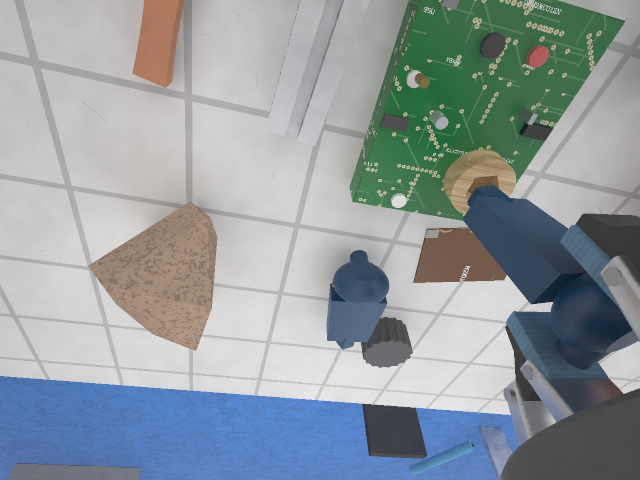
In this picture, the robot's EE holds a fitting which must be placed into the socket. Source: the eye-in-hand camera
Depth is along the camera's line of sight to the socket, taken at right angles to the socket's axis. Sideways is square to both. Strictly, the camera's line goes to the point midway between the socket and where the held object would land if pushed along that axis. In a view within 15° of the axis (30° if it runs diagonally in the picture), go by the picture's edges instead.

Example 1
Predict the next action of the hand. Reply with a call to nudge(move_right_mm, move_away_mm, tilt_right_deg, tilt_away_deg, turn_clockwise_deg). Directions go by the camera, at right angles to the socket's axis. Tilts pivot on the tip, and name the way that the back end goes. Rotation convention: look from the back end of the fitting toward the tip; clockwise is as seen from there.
nudge(2.3, 3.4, -8, -13, -2)
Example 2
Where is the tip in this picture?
(479, 195)
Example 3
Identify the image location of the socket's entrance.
(483, 189)
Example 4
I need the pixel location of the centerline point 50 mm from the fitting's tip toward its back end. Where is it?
(581, 287)
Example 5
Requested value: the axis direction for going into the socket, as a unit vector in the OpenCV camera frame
[-0.03, -0.64, 0.77]
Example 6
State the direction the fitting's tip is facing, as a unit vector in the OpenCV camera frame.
[-0.29, -0.66, 0.69]
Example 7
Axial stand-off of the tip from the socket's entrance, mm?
5.5 mm
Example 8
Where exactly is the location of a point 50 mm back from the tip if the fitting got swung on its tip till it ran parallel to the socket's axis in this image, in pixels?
(546, 286)
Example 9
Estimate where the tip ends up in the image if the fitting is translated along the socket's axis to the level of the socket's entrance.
(474, 188)
